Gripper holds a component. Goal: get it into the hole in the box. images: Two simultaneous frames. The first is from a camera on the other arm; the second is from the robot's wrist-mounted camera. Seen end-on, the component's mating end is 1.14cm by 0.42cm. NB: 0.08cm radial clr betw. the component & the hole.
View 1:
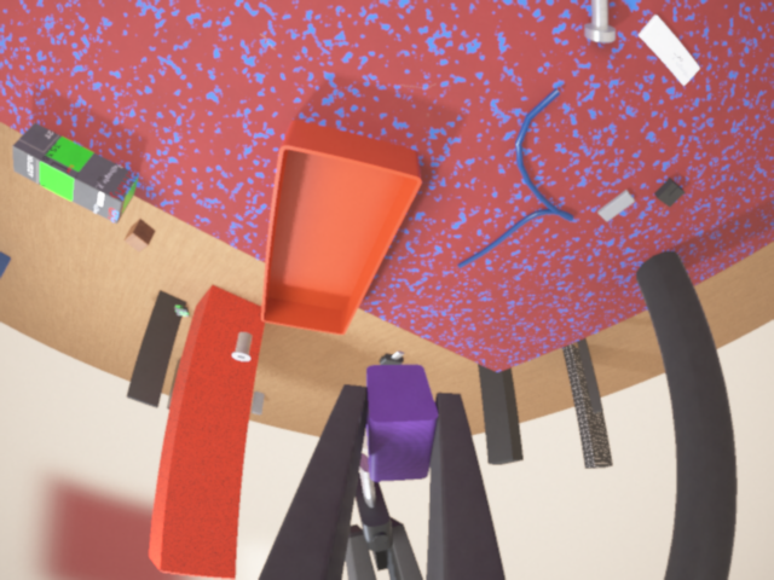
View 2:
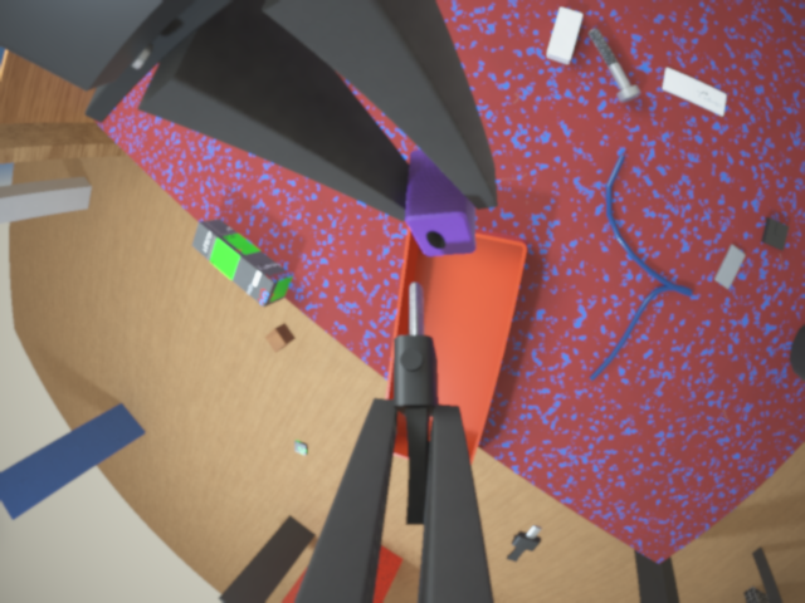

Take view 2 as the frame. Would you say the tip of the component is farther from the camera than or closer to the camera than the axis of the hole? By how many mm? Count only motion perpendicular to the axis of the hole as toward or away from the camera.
8.1 mm farther
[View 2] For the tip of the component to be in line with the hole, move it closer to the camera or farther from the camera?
closer
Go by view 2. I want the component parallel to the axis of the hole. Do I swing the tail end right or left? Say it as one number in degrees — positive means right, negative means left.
-4
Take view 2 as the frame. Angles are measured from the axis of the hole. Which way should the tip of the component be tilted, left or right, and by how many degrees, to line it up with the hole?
Right, 4 degrees
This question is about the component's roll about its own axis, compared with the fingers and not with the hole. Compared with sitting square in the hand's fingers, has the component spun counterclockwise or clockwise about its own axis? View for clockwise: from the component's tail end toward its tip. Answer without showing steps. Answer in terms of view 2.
counterclockwise
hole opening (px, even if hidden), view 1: (387, 449)
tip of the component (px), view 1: (364, 462)
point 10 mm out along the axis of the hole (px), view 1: (386, 468)
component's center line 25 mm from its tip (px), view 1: (371, 504)
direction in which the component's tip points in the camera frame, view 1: [-0.06, -0.95, -0.30]
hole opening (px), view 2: (436, 240)
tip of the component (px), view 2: (416, 289)
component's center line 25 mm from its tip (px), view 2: (417, 366)
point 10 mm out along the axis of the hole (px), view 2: (434, 269)
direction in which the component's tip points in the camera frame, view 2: [0.00, -0.91, 0.41]
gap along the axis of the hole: 14.0 mm
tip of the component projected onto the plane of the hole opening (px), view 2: (418, 250)
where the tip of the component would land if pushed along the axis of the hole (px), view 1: (364, 436)
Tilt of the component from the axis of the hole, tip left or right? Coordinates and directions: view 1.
left
